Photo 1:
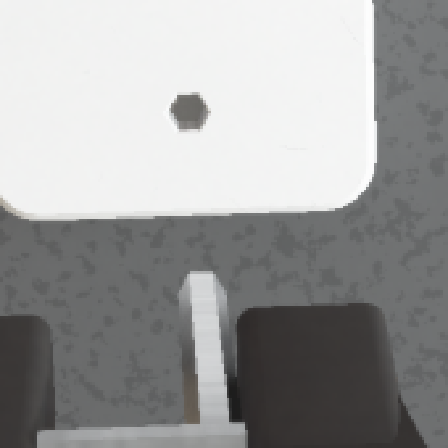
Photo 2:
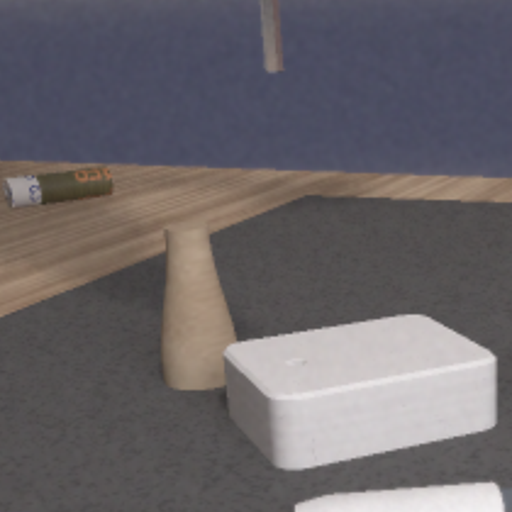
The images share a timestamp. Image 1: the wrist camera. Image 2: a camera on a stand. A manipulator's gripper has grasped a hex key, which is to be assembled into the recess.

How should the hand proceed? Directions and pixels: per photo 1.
It's lined up and straight, so slide it straight in.

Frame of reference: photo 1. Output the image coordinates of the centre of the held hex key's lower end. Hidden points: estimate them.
[201, 291]

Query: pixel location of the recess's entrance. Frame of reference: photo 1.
[187, 112]

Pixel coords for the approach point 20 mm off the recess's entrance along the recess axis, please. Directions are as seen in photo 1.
[190, 158]

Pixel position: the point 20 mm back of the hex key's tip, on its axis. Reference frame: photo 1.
[210, 382]

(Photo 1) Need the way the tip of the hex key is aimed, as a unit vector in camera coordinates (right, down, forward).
[-0.02, -0.09, 1.00]

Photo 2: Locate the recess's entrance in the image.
[296, 362]

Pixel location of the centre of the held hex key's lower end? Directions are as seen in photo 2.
[274, 71]

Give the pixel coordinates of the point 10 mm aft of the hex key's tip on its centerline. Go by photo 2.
[270, 20]

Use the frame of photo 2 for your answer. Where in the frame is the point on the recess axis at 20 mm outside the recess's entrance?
[289, 275]

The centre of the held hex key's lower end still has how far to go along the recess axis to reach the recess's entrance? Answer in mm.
62.9 mm

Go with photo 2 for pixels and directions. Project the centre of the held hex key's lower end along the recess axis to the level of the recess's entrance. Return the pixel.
[297, 362]

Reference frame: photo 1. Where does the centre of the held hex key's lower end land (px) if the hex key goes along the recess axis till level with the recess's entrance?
[189, 111]

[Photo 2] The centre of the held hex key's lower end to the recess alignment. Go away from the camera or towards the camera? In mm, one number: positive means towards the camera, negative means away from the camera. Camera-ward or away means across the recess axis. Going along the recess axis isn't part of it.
-0.2

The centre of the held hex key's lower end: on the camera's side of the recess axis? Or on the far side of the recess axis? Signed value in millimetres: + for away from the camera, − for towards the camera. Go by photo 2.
-0.2
